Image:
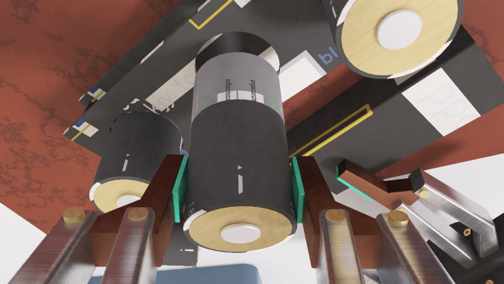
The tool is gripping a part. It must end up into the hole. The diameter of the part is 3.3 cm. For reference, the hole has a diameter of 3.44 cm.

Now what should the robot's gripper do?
Swing the part's back end 5 degrees toward the viewer, pivoting on its leading end. Move the part 1.2 mm toward the viewer. Then push it straight in.

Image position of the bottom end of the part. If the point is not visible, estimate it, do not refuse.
[237, 85]

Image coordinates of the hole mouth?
[237, 69]

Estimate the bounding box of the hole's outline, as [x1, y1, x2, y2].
[194, 31, 279, 102]

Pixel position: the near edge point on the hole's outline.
[238, 31]

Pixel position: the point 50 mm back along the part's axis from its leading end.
[239, 198]

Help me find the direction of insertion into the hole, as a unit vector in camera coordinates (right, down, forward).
[-0.02, -0.72, 0.69]

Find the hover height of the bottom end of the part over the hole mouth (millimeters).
8.8 mm

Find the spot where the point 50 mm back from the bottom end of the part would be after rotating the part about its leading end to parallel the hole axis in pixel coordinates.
[235, 189]

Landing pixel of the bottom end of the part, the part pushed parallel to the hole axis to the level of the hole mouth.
[237, 72]
